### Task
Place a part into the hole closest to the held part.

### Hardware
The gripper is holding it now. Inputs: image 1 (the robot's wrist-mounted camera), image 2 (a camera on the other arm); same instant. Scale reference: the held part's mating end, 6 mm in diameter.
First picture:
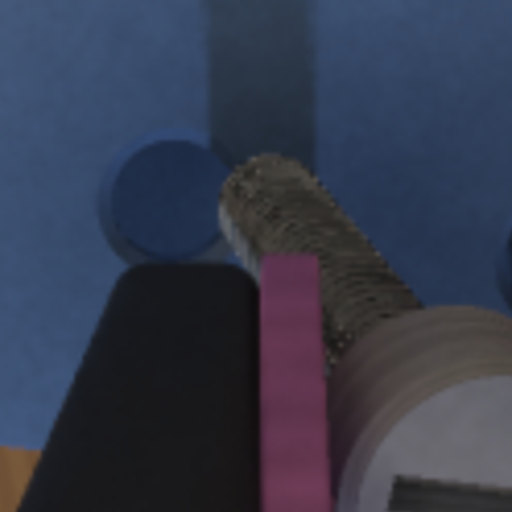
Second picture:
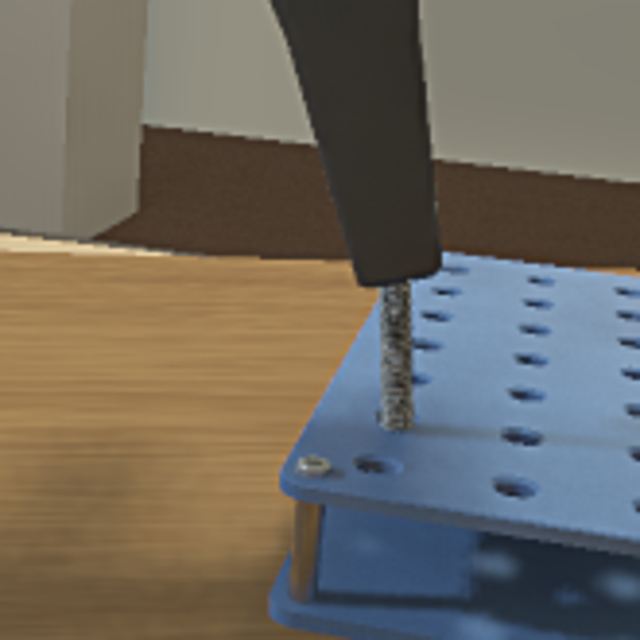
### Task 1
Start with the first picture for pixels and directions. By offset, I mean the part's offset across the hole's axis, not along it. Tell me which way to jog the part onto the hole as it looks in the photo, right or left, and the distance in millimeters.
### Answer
Left, 5 millimeters
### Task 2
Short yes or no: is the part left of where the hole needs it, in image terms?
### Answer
No
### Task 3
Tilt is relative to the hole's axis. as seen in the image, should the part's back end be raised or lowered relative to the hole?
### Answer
it should be raised.
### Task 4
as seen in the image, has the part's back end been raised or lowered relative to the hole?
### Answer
it's been lowered.
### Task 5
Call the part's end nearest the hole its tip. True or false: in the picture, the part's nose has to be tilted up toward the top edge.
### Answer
False
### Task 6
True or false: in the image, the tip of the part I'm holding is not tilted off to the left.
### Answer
False
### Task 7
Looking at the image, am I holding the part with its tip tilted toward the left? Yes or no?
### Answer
Yes
